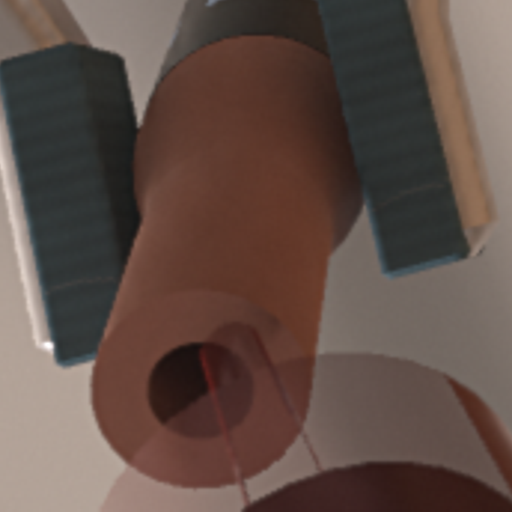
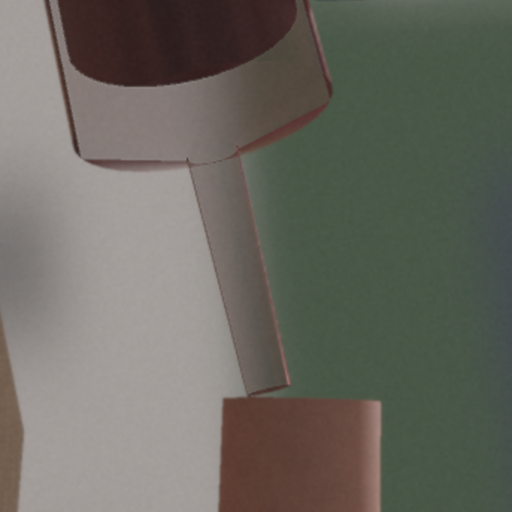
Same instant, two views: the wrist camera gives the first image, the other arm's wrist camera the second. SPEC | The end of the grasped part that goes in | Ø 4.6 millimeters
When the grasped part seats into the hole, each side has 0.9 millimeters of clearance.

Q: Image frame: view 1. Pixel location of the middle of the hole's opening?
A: (200, 390)
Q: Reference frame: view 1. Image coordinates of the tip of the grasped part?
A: (231, 350)
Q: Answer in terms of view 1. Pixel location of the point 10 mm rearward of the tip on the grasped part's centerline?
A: (263, 432)
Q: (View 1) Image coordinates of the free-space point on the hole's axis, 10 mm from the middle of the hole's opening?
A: (179, 481)
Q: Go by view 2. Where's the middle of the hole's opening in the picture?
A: (301, 400)
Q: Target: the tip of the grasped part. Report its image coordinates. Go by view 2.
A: (268, 390)
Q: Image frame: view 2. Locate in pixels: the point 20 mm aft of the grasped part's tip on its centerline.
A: (214, 162)
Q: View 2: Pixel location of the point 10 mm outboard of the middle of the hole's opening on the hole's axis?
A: (304, 280)
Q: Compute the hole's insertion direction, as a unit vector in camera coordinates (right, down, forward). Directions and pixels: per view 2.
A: [-0.02, 0.97, -0.22]
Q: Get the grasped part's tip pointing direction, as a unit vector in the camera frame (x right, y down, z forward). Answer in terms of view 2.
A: [0.24, 0.93, -0.28]
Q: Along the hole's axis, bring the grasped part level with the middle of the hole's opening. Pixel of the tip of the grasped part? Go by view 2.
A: (268, 398)
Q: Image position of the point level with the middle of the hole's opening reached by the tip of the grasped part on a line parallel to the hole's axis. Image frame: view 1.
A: (232, 345)
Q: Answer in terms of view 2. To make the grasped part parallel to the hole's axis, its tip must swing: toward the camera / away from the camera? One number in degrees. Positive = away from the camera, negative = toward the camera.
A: 4
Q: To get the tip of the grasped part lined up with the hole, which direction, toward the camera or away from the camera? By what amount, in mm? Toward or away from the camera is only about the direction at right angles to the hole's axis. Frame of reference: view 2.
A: 2.3 mm away
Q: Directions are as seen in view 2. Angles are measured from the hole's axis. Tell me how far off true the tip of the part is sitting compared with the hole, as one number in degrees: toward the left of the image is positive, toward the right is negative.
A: -15°
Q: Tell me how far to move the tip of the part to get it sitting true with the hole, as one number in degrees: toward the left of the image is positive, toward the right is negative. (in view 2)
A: 15°
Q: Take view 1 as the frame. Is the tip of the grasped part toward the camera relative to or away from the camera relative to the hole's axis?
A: Toward
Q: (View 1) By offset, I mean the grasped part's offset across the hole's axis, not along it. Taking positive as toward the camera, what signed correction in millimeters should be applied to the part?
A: -3.3 mm
